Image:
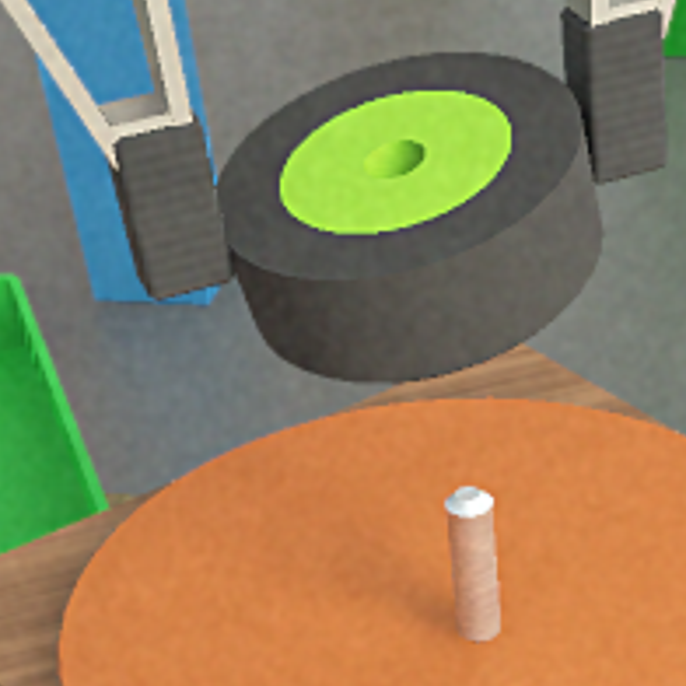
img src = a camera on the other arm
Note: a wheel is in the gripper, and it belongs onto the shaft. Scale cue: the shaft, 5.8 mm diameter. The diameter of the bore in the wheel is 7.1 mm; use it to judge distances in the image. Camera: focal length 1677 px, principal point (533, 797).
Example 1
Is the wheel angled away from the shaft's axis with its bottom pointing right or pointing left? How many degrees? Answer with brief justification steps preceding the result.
Bottom at (427, 268)
10 mm back along its center line: (404, 193)
If it were straight, that would be at (419, 184)
The difference has a component of 14.9 px left
At about 8.92 px/mm, that's 14.9 / 8.92 = 1.7 mm
Its tail end leans asin(1.7 / 10) = 10° that way, so its bottom points right
Final answer: 10° right
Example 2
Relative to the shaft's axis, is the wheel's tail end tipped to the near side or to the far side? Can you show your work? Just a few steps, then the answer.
If it were straight, the wheel would be seen about 65° from end-on
It's seen about 56° from end-on
Its tail end leans 65 - 56 = 9° to the near side, so its bottom points to the far side
Final answer: near side
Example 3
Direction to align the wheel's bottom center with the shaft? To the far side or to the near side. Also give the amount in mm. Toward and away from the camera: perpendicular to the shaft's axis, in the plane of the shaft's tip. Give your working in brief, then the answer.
Bottom at (427, 268), shaft at (467, 493)
Gap along the axis ≈ 25.8 mm
Pushed straight on, it lands at (445, 460)
Its miss has a component of 35.1 px to the far side
Scale that way ≈ 4.33 px/mm
Offset = 35.1 / 4.33 = 8.1 mm
Final answer: 8.1 mm to the near side
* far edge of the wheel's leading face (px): (414, 170)
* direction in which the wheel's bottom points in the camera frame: [0.20, 0.59, 0.78]
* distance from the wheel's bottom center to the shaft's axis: 8.5 mm
